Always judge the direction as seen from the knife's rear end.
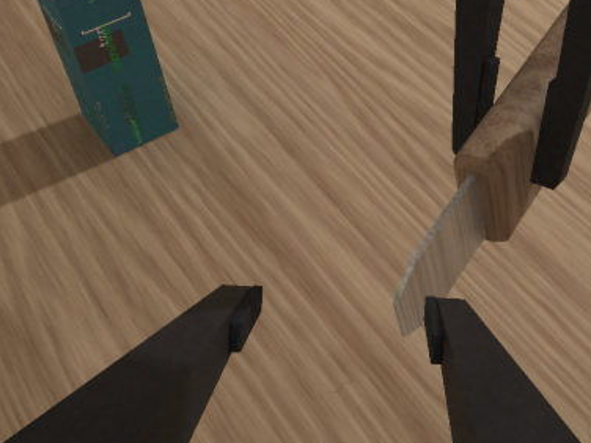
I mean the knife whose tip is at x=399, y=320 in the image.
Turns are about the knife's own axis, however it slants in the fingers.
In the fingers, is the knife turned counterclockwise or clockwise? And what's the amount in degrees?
Clockwise, 7°
